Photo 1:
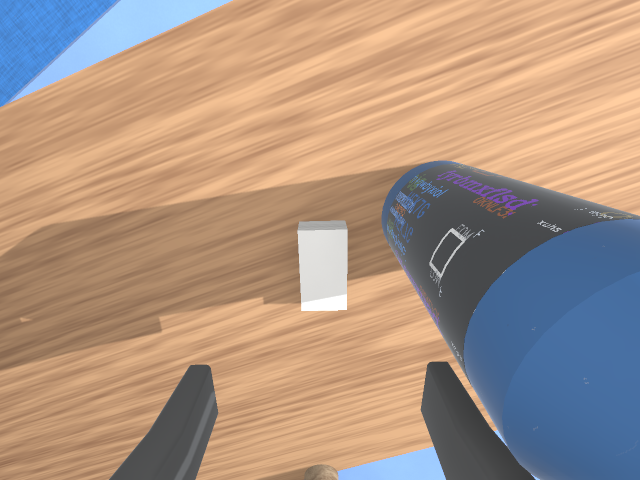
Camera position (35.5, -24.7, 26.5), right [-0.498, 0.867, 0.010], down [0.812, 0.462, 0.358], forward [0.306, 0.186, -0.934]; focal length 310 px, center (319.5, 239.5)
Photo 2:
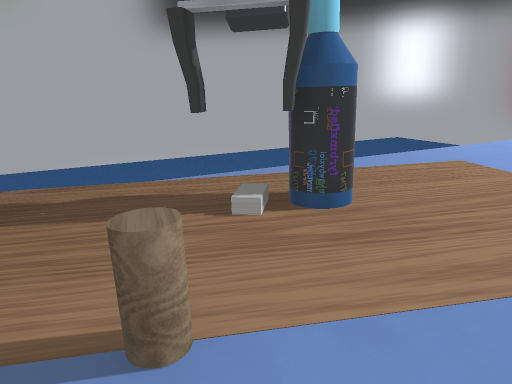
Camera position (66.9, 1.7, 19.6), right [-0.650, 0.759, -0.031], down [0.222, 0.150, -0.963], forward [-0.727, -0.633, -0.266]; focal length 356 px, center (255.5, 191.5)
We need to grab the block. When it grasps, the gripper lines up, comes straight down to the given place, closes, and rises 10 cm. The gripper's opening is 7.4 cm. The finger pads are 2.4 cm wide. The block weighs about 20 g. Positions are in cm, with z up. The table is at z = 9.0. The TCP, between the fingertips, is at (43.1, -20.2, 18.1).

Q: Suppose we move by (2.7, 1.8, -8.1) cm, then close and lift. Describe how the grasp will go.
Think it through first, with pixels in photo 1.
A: Open fingertips: (263, 325) and (379, 323)
Their height above the table: 1.0 cm
Way in: clear.
Between the pads: nothing. They close 0.3 cm to the side of it.
Answer: The fingers miss it, and close on air.
